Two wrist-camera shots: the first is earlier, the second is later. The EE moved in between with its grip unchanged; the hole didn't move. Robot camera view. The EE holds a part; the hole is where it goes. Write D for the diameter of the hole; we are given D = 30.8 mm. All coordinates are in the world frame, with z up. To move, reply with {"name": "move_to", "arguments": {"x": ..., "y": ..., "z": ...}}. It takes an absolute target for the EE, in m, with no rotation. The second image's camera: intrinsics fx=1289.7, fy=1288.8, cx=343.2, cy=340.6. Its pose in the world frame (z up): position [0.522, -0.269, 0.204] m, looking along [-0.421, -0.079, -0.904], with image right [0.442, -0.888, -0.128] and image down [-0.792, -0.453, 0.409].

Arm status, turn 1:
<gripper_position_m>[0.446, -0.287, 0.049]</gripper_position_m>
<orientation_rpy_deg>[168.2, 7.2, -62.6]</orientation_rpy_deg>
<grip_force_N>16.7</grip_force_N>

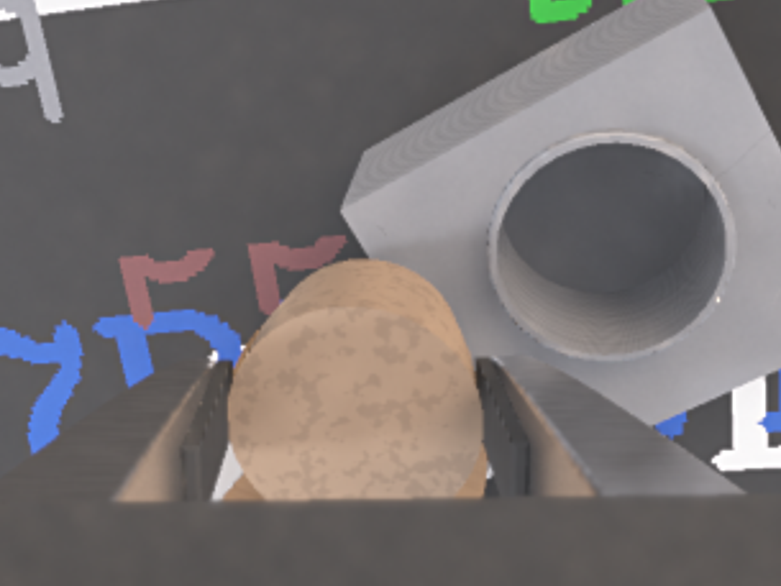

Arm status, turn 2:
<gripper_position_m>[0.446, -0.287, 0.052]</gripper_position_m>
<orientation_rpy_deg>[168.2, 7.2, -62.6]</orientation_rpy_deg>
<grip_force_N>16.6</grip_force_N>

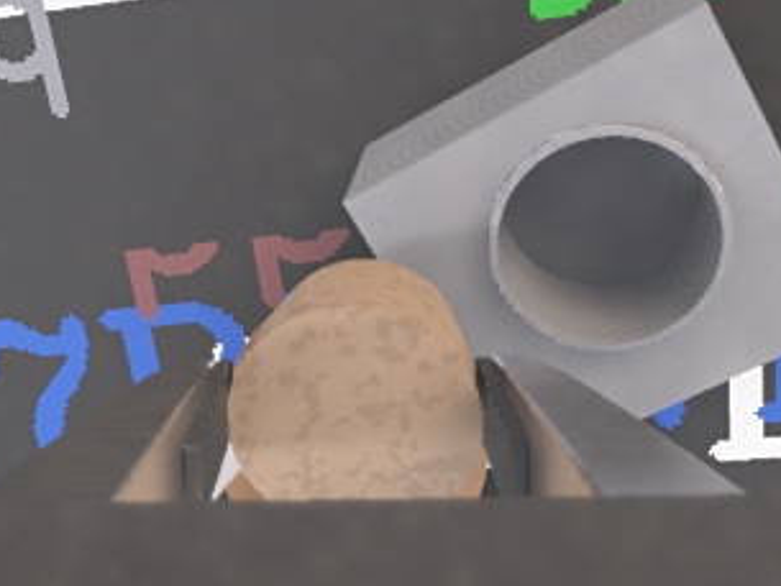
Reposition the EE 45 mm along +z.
{"name": "move_to", "arguments": {"x": 0.446, "y": -0.287, "z": 0.097}}
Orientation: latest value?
[168.2, 7.2, -62.6]
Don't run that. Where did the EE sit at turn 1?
[0.446, -0.287, 0.049]
